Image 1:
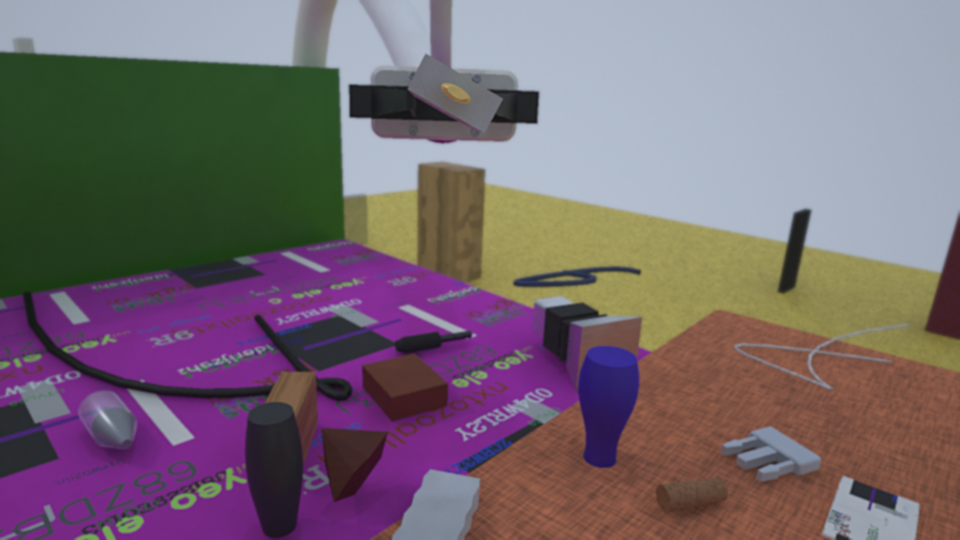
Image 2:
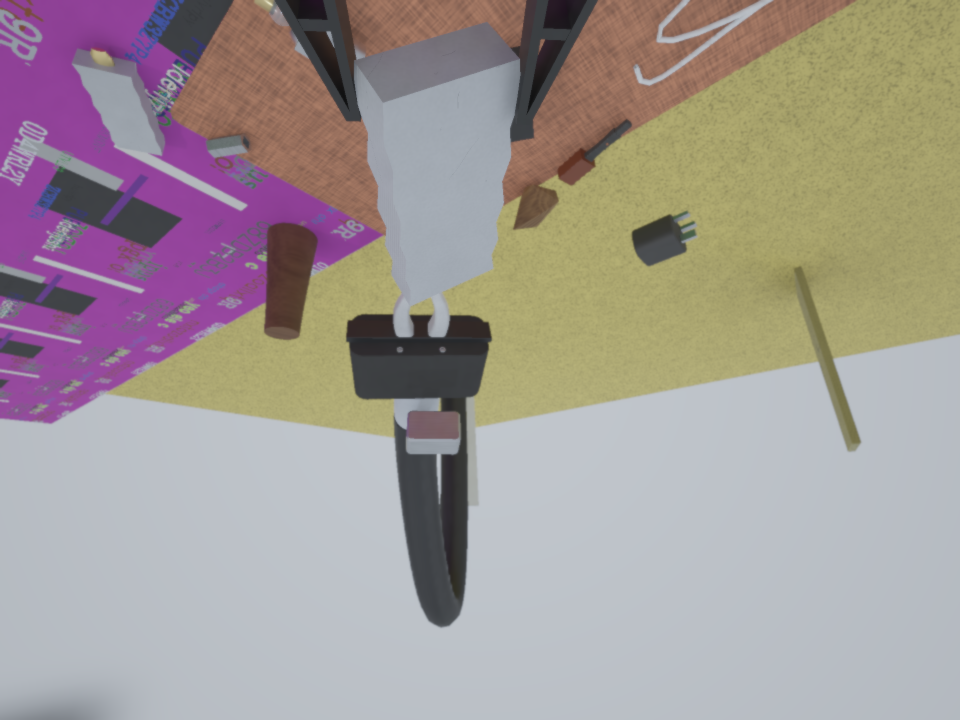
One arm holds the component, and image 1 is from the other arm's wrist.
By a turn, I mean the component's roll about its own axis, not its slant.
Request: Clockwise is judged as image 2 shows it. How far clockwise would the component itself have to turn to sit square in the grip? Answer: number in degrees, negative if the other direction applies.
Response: 27.2
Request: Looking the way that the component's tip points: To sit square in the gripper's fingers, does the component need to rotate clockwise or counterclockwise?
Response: clockwise
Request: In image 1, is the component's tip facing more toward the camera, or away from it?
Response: toward
